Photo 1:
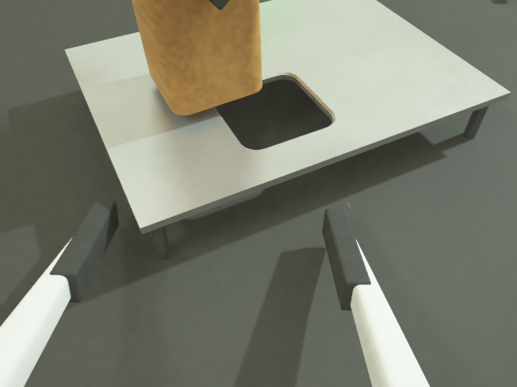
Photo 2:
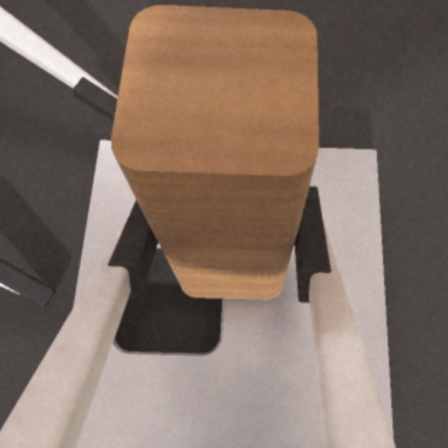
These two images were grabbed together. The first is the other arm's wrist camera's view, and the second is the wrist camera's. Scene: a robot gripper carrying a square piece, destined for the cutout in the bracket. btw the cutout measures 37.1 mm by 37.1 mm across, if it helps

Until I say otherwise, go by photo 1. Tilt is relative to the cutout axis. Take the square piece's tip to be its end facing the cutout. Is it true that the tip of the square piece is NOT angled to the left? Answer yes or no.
yes

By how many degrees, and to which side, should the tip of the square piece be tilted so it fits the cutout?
2° to the left

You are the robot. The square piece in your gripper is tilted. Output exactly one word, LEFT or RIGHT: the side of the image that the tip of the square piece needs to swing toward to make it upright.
LEFT

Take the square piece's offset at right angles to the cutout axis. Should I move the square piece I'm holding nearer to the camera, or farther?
I should move it nearer.

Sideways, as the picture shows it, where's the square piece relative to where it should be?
Too far left

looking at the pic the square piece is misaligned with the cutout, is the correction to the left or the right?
to the right
